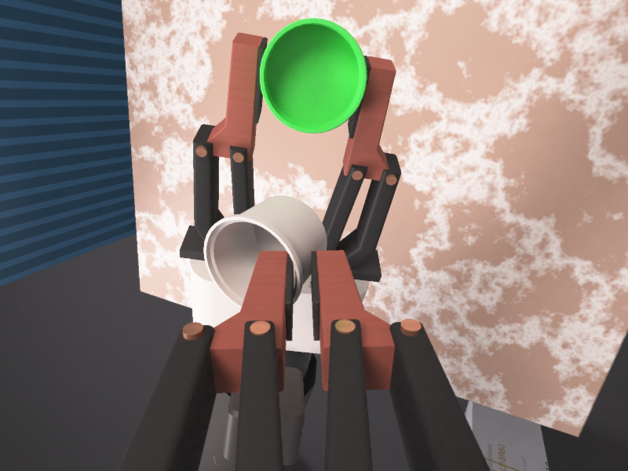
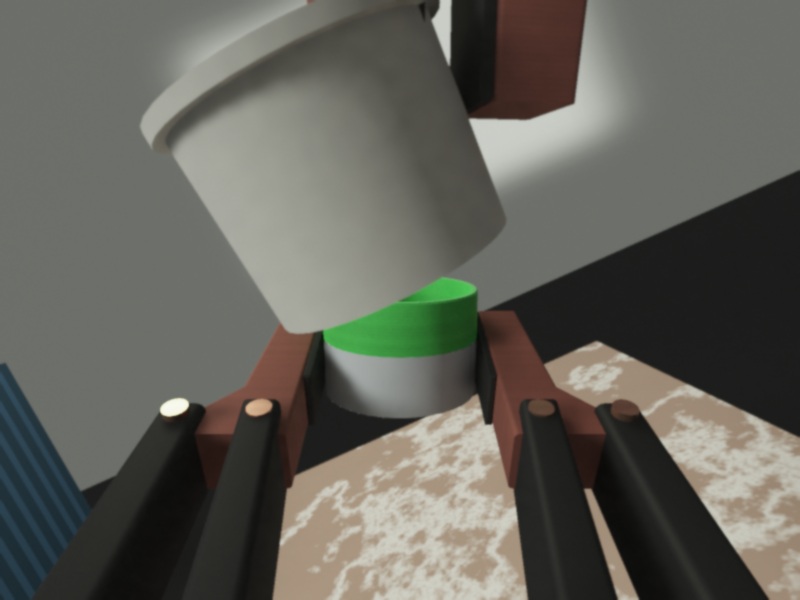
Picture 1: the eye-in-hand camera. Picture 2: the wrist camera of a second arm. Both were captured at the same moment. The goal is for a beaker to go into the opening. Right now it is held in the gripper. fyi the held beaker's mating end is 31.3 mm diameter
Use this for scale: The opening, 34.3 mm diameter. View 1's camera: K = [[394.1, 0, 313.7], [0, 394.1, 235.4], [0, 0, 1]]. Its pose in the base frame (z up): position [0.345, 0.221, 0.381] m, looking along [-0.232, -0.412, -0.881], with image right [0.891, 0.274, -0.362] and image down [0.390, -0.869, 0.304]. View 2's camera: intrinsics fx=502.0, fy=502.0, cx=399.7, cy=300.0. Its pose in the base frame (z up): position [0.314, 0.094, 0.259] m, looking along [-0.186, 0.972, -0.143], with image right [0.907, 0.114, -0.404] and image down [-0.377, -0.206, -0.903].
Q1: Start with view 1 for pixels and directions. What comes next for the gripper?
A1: Tilt the beaker's rear end 26° to the right, pivoting on its leading end. Shift the beaker 10 mm to the right and 53 mm toward the top of the picture. Then push it straight in.
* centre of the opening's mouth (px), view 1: (313,79)
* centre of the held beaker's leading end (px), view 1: (288,235)
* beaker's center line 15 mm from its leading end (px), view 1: (268,252)
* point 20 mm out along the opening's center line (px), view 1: (315,84)
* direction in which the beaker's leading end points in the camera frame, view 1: [0.42, -0.41, 0.81]
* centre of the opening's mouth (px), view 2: (400,287)
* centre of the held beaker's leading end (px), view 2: (392,267)
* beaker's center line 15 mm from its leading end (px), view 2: (338,160)
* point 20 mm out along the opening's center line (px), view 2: (400,202)
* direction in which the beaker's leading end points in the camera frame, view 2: [0.44, 0.86, 0.27]
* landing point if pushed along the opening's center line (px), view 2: (392,359)
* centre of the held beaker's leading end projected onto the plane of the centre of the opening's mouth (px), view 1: (289,221)
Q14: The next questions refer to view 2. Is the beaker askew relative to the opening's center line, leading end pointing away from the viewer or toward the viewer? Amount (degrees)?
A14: 5° away
